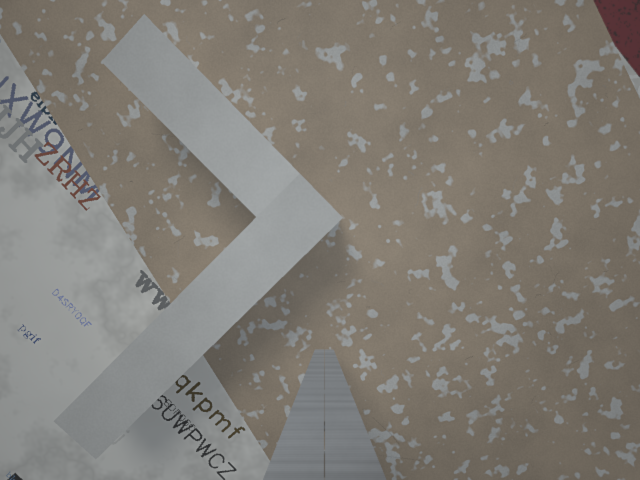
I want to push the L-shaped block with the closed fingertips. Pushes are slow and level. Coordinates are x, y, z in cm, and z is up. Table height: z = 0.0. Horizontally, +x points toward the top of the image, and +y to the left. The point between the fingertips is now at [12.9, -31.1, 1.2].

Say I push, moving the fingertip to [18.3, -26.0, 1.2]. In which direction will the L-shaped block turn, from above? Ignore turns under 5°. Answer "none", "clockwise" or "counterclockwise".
none
